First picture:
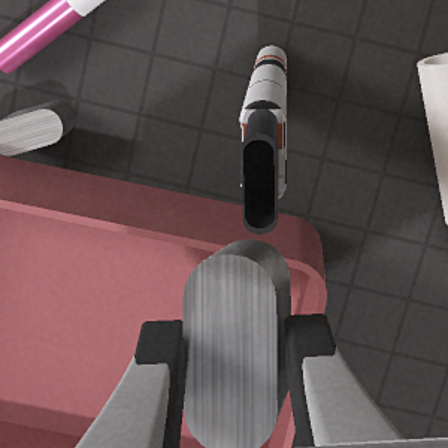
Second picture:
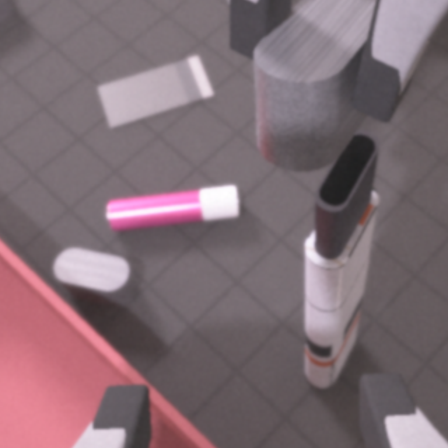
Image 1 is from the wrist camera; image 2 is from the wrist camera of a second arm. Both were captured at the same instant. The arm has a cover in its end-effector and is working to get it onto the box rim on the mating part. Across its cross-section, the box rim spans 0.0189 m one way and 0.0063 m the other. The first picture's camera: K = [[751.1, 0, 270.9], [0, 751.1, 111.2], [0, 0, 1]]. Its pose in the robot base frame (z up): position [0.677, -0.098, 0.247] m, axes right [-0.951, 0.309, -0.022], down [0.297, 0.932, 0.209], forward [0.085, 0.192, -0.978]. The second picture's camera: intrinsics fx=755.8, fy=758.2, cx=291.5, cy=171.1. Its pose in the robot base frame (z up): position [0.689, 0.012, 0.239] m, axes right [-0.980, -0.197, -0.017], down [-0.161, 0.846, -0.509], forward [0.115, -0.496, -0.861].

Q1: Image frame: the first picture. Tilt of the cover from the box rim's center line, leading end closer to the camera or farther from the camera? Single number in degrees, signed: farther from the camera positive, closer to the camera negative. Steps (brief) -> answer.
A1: Leading end at x=250, y=325
10 mm back along its center line: x=237, y=343
If it were straight, that would be at x=246, y=362
The difference has a component of 16.3 px closer to the camera
At about 7.0 px/mm, that's 16.3 / 7.0 = 2.3 mm
Its back end leans asin(2.3 / 10) = 13° that way, so its leading end points farther from the camera
Answer: 13
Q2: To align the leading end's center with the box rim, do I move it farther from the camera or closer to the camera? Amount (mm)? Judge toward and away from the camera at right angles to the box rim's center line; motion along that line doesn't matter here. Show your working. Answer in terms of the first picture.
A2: The first picture: leading end at x=250, y=325, box rim at x=259, y=184
The second picture: leading end at x=321, y=117, box rim at x=347, y=169
Let g be the gap along the axis, d the offset away from the first picture's camera, and s the offset to the right in the first picture
s ≈ 1.0 mm
In the first picture it looks 20.0 mm out along the axis: 0.3 g + 0.95 d - 0.01 s = 20.0
In the second picture it looks 7.0 mm out along the axis: 0.51 g - 0.75 d - 0.41 s = 7.0
Solving: g = 31.1 mm, d = 11.3 mm
Answer: Closer, 11.3 mm
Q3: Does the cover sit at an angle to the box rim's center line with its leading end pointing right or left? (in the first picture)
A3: Right
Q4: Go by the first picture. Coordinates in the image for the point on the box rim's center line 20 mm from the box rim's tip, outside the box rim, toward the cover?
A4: x=254, y=224
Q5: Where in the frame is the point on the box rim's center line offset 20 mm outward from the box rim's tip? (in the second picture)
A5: x=353, y=106
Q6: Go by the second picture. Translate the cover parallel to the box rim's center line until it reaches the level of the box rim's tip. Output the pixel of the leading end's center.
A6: x=318, y=216
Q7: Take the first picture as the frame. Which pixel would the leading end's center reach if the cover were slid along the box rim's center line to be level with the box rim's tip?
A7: x=258, y=243
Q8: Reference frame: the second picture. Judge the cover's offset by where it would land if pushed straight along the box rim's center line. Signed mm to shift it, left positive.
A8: -4.8 mm
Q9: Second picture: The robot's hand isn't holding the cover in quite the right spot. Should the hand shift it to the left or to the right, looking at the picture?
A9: It should shift it to the right.
